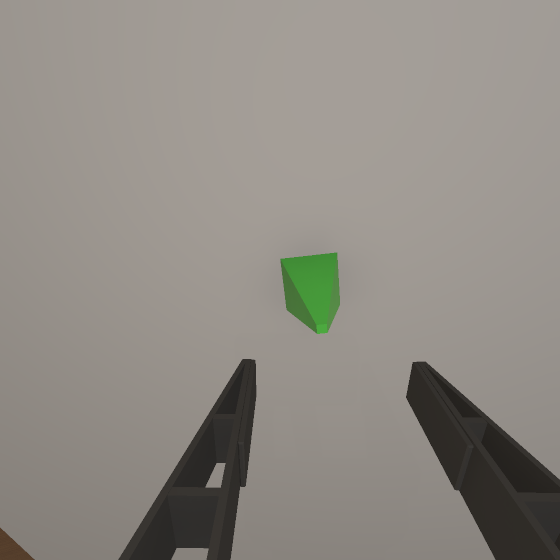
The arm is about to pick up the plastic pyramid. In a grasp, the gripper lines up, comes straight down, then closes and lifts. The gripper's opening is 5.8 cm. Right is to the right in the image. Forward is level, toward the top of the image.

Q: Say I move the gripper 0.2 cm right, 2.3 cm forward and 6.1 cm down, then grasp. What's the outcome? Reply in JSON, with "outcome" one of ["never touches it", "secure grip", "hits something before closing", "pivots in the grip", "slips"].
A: {"outcome": "never touches it"}
